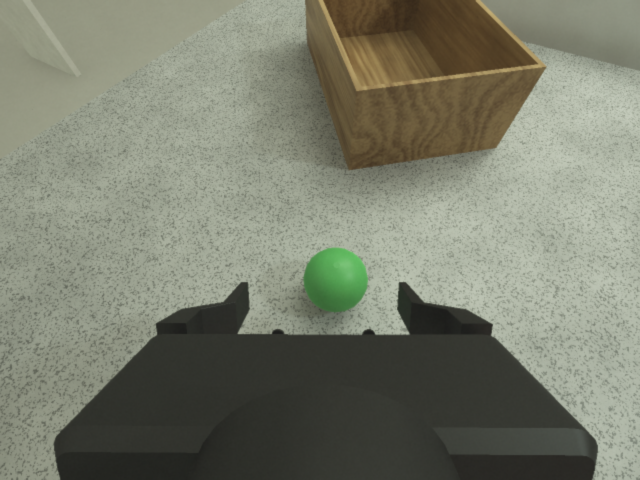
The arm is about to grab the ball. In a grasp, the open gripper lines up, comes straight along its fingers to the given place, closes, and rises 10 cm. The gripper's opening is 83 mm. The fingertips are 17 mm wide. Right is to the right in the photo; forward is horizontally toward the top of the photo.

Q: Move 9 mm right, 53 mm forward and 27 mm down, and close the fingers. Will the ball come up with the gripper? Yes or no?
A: No
